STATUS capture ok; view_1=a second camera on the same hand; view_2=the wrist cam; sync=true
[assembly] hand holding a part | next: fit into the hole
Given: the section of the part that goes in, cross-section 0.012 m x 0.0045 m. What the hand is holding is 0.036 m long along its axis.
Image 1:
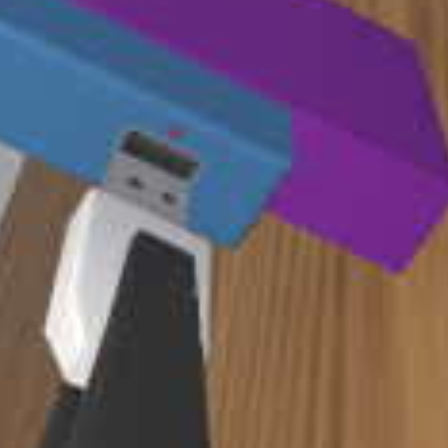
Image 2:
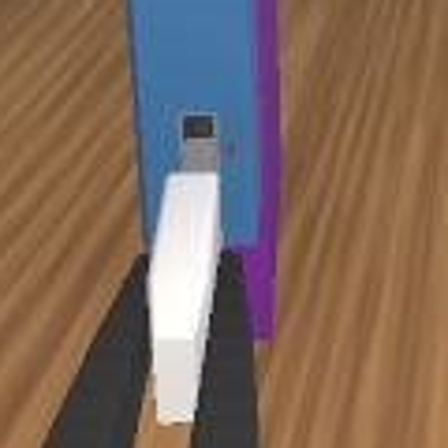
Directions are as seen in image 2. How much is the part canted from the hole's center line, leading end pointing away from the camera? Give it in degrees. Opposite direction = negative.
0
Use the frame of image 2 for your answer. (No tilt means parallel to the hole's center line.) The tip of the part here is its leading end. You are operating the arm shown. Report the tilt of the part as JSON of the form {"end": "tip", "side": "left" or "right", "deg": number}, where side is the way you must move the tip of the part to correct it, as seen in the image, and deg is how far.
{"end": "tip", "side": "right", "deg": 2}
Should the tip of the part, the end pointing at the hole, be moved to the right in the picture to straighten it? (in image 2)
Yes
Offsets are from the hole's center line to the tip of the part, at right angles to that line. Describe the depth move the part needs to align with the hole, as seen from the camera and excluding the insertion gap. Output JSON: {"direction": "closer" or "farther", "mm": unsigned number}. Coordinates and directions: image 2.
{"direction": "farther", "mm": 2}
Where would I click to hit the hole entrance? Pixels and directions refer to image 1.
(158, 157)
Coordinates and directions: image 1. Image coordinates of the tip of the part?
(147, 177)
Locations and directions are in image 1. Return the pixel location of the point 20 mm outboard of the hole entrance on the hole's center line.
(146, 251)
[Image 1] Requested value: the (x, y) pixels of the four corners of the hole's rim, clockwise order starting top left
(131, 128), (200, 162), (185, 185), (116, 152)
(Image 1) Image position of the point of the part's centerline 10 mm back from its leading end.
(141, 223)
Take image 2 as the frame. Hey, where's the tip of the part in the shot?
(202, 170)
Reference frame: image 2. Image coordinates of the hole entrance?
(199, 149)
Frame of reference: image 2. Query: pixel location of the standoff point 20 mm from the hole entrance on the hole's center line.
(182, 241)
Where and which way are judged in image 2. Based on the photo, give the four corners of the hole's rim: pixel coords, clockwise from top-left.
(182, 116), (212, 115), (215, 181), (186, 181)
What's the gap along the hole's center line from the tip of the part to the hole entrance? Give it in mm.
8 mm
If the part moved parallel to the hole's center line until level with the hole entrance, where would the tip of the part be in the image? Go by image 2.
(208, 138)
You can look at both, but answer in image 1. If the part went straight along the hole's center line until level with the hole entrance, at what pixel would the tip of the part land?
(151, 144)
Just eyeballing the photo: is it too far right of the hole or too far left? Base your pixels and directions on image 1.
It's too far left.
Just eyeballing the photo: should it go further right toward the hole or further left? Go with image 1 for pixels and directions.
It should go further right.
